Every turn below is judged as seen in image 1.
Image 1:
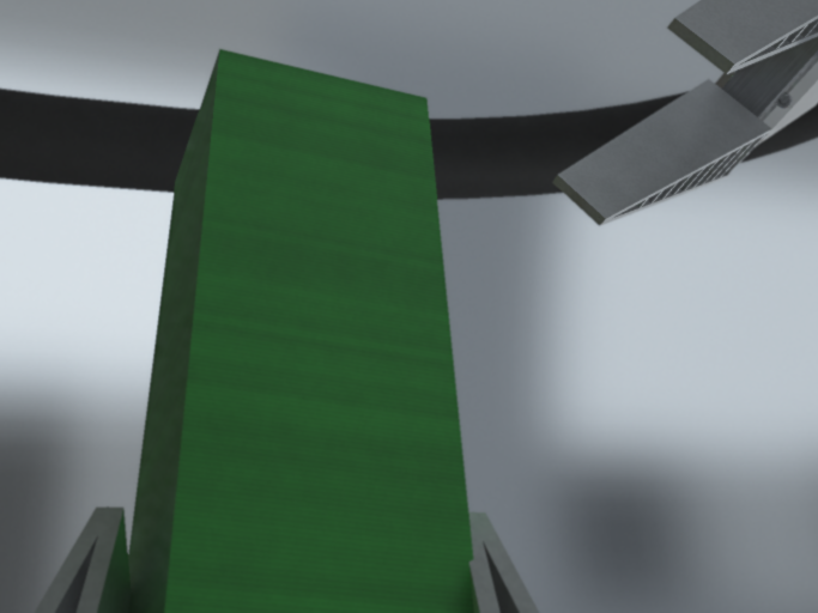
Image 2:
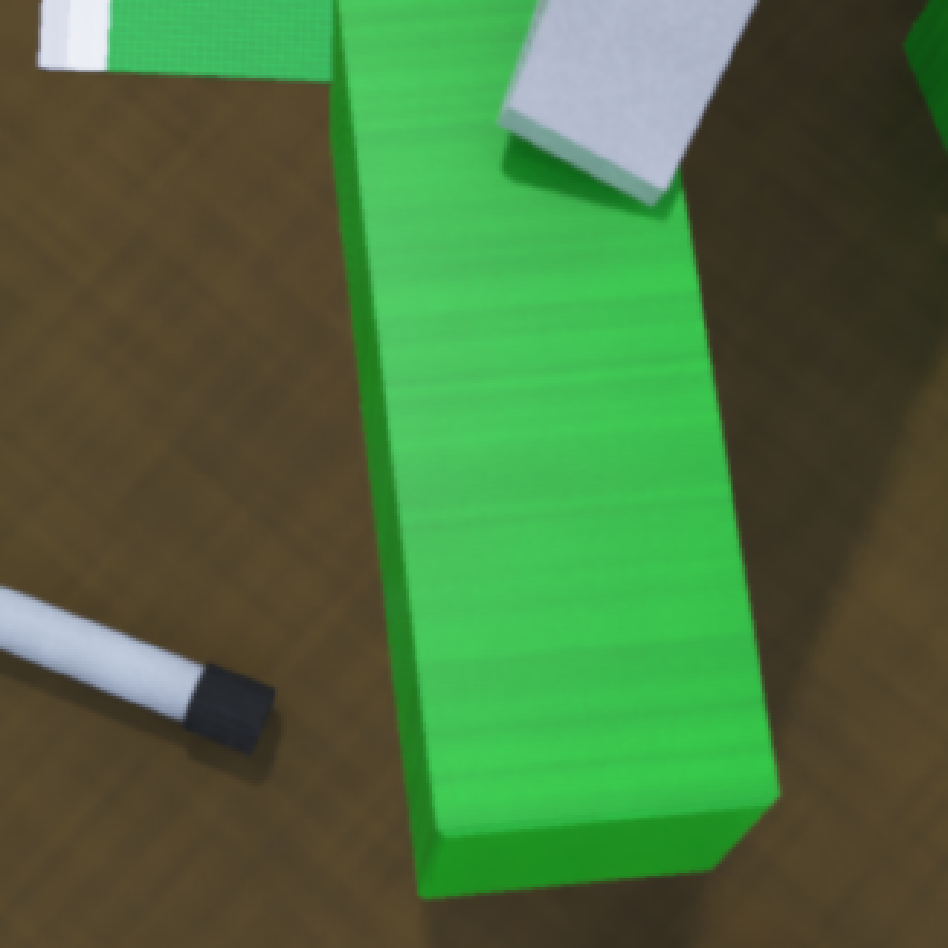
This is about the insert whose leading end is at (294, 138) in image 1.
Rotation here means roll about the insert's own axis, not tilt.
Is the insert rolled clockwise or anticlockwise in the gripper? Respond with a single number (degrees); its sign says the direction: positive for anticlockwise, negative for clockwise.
-17
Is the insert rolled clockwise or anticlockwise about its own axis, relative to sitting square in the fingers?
Clockwise
